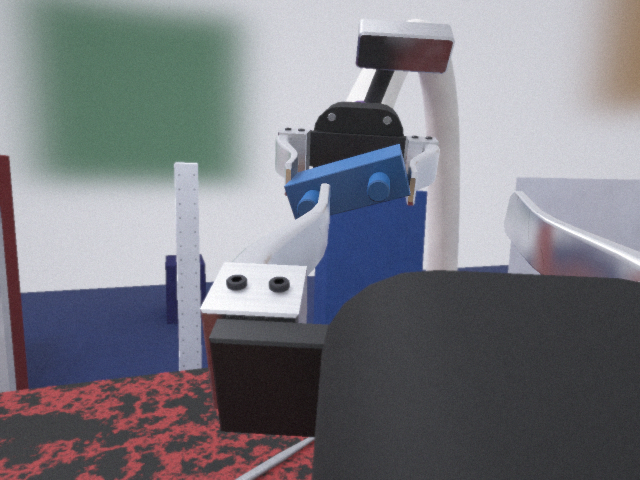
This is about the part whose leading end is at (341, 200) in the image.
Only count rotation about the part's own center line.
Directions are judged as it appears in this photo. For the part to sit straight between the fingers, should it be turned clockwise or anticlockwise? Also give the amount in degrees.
Clockwise, 20°
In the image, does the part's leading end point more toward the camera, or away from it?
Toward
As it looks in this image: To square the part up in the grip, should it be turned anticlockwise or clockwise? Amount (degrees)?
Clockwise, 20°
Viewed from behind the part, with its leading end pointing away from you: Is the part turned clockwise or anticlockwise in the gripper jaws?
Clockwise
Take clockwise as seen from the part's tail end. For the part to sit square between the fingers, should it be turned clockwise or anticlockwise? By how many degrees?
Anticlockwise, 20°
